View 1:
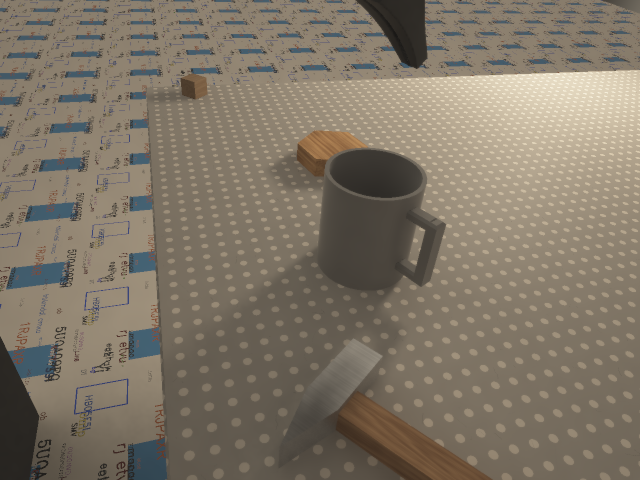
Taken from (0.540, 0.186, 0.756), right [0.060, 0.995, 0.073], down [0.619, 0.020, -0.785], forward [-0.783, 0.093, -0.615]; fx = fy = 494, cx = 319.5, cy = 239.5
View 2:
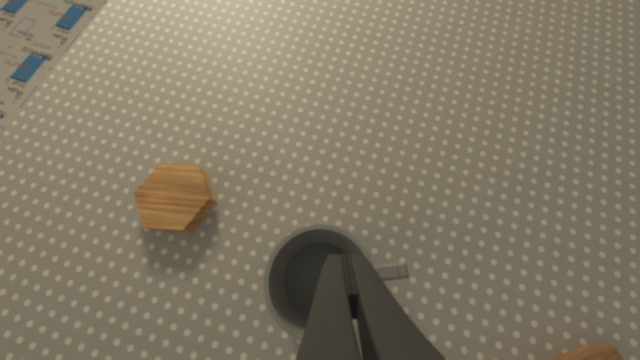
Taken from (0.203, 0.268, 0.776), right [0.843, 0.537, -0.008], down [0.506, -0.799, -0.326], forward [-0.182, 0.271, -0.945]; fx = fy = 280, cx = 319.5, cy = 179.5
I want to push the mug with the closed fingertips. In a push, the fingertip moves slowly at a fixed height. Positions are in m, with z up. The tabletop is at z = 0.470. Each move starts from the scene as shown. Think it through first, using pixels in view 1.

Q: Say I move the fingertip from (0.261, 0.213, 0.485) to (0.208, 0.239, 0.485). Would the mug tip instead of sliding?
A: Center of mass: (372, 228)
Path: (307, 291) to (335, 249)
The push is 0.015 m up, and the edge of the base is 0.040 m past the center of mass.
Tipping takes table friction over about 2.7, and most tables have less.
Answer: No.

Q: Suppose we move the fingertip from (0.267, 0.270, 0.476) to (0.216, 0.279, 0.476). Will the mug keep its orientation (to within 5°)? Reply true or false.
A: Center of mass: (372, 228)
Path: (377, 306) to (379, 264)
Looking along the push, its line passes 0.012 m right of the center of mass.
Pushing on the right turns it counterclockwise.
Answer: false

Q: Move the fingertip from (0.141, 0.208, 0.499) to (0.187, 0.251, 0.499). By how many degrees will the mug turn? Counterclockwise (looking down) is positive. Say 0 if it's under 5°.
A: Center of mass: (372, 228)
Path: (297, 193) to (347, 222)
The line of the push goes through the center of mass.
That leaves almost no lever to turn it.
Answer: 0
